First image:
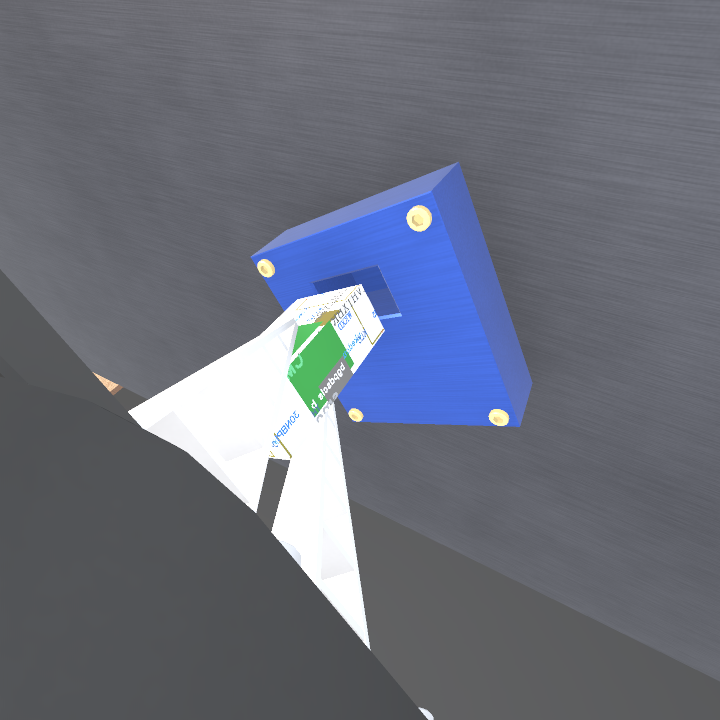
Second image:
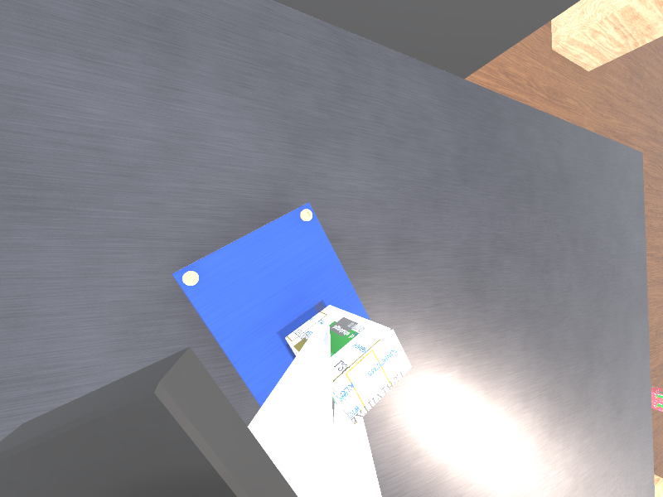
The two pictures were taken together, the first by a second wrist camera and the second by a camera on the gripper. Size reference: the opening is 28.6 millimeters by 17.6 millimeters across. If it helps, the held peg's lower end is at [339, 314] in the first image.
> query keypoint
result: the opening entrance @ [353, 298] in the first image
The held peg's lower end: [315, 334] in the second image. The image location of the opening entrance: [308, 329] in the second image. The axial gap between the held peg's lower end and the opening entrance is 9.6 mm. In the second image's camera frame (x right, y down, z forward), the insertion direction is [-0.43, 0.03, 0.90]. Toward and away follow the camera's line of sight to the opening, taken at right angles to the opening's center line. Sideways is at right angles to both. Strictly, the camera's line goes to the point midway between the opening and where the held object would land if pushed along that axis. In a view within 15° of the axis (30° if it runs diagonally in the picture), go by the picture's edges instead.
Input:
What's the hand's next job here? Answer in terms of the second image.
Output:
It's lined up and straight, so guide it straight in.

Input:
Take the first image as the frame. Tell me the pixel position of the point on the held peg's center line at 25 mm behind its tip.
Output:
[296, 362]

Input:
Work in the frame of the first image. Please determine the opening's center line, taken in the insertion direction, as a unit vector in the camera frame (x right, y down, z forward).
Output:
[0.46, -0.62, 0.64]

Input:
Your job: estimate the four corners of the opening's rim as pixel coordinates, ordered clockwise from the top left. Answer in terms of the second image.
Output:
[278, 332], [322, 301], [336, 326], [294, 359]

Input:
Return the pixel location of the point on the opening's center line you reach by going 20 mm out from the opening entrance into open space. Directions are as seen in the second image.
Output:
[323, 340]

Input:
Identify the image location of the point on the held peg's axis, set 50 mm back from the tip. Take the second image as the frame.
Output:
[371, 372]

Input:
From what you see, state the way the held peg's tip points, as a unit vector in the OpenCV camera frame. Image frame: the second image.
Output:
[-0.43, 0.03, 0.90]

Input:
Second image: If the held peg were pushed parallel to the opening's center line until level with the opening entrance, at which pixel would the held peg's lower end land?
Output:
[309, 329]

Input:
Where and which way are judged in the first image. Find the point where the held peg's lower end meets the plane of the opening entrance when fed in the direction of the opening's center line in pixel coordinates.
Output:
[353, 298]
